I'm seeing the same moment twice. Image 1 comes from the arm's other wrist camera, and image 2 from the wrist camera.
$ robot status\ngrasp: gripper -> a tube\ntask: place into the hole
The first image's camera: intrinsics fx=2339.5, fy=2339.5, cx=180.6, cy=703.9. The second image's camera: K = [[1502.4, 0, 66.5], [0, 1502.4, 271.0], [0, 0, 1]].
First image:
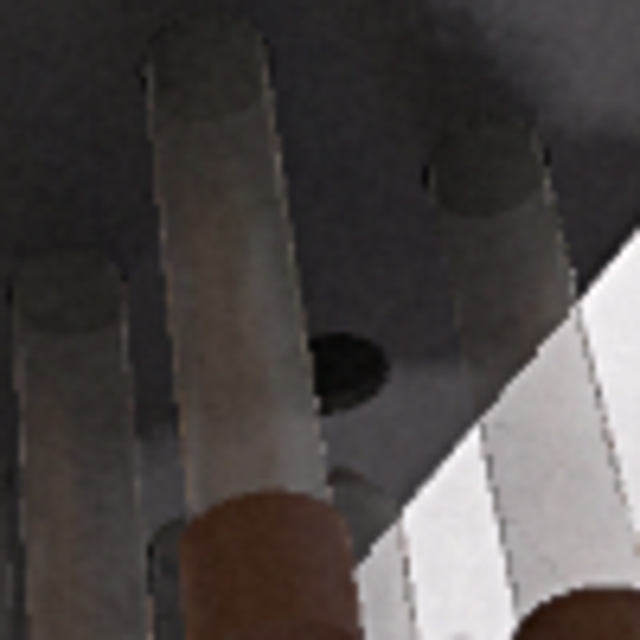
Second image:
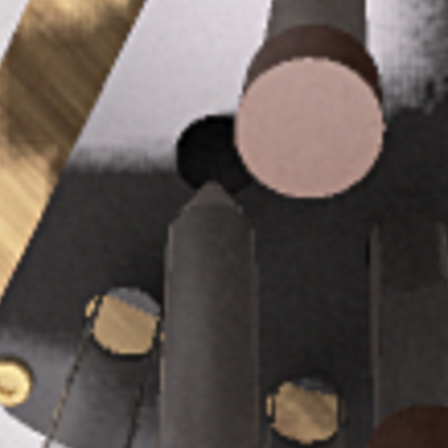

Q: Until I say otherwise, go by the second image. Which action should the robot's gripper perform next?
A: Tilt the tube's rear end 7° to the left and 15° toward the viewer, pivoting on its leading end. Then push it straight in.
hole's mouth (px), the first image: [331, 374]
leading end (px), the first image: [342, 475]
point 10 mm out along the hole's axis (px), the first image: [344, 461]
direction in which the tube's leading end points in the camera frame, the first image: [0.00, -0.62, 0.79]
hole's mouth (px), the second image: [217, 156]
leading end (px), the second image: [212, 190]
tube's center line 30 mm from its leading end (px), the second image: [208, 383]
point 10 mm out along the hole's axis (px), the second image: [210, 186]
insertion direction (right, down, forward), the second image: [0.17, -0.40, 0.90]
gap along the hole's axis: 11.5 mm
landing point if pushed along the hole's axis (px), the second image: [220, 155]
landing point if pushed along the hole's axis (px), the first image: [327, 375]
